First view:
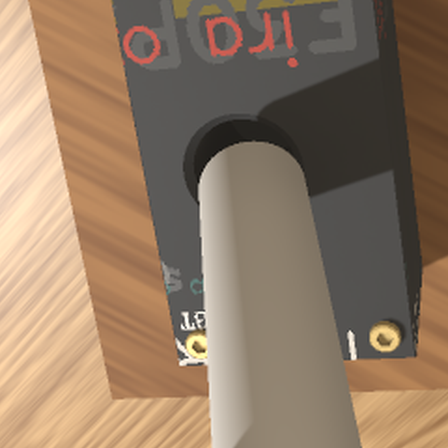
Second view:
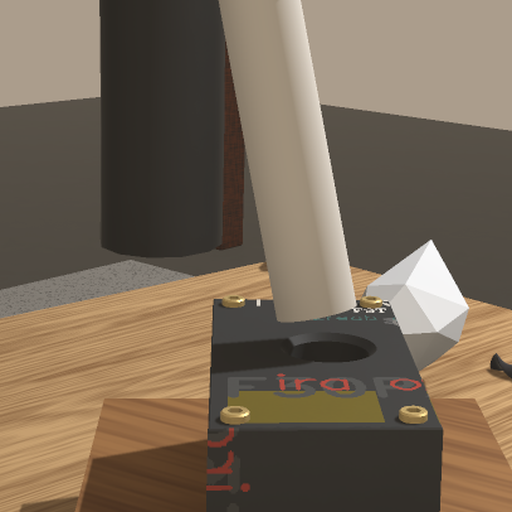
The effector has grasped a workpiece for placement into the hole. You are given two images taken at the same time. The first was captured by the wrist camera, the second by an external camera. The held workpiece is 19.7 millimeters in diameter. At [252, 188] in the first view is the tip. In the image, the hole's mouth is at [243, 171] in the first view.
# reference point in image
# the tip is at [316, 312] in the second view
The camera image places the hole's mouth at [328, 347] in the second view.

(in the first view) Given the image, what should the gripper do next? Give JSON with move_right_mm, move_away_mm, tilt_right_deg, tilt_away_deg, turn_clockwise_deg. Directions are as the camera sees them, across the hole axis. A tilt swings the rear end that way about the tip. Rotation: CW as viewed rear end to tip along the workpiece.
{"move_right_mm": -2.8, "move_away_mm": 1.3, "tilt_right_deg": -14, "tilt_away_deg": -1, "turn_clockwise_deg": 0}
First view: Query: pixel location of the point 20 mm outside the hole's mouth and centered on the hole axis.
[224, 214]
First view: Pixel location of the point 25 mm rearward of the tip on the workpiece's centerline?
[261, 263]
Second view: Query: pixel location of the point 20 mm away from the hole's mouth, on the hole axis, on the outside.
[331, 266]
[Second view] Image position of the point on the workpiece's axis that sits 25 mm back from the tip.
[298, 210]
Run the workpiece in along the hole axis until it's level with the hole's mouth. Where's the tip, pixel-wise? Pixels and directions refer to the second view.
[315, 346]
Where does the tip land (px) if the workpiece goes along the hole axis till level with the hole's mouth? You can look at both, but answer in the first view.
[259, 171]
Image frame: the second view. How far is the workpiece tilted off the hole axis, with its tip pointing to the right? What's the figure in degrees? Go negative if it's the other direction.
+12
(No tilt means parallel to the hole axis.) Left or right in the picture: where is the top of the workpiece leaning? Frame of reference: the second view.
Left
